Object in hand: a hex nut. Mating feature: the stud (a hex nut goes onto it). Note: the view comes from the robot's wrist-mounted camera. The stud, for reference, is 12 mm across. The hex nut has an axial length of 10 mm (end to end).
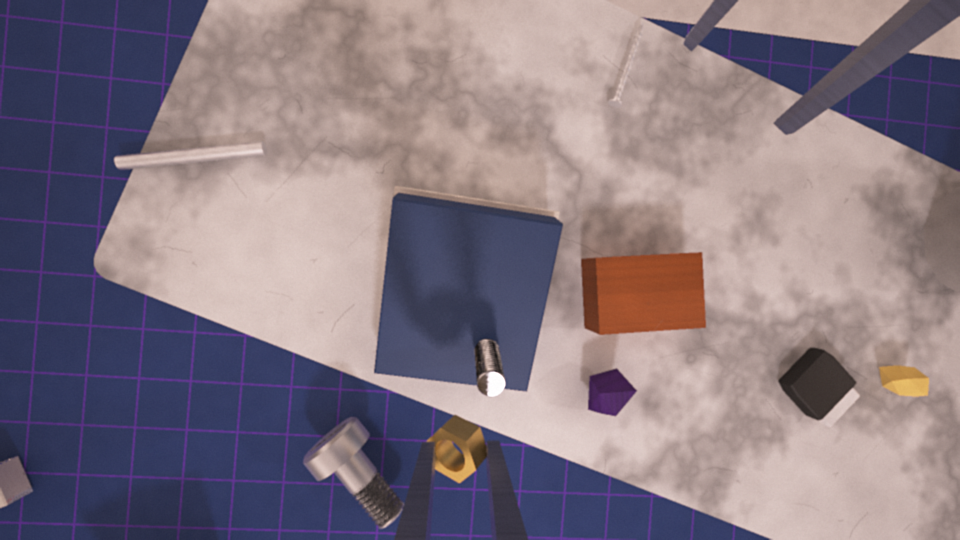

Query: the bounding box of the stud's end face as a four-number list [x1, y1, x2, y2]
[477, 371, 505, 396]
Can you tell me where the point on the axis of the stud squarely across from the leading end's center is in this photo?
(493, 404)
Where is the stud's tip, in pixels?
(491, 384)
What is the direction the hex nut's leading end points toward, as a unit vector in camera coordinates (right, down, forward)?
[0.49, -0.23, 0.84]
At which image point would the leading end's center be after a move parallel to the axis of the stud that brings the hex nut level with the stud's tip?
(464, 418)
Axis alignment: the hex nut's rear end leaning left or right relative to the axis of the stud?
Left
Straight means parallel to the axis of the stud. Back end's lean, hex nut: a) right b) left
b
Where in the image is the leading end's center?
(464, 440)
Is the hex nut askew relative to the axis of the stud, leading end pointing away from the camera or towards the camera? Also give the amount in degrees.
3° away
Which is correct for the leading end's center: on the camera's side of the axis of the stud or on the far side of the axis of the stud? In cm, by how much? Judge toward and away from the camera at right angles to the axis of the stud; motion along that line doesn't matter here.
1.49 cm to the far side
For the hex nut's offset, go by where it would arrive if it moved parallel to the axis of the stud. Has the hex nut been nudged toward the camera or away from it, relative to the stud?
Away from it
